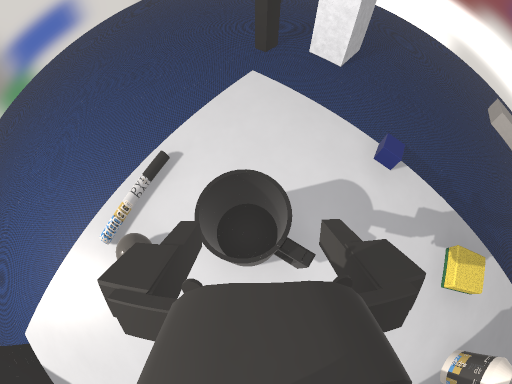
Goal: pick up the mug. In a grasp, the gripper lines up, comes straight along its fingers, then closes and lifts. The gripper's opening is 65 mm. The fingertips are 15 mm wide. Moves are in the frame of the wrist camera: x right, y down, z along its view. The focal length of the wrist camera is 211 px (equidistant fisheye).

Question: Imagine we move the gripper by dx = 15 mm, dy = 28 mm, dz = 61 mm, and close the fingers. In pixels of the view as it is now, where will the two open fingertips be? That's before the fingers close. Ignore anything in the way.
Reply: (238, 252) and (314, 249)

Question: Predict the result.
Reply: A finger hits the mug on the way in.

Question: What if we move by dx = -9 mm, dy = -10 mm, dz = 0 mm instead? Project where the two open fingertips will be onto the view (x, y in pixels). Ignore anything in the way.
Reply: (185, 214) and (305, 214)

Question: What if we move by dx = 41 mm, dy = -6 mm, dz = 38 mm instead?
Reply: (271, 215) and (355, 212)

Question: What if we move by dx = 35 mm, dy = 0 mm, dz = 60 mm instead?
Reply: (262, 219) and (338, 217)

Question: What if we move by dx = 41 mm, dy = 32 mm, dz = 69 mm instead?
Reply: (269, 254) and (338, 250)
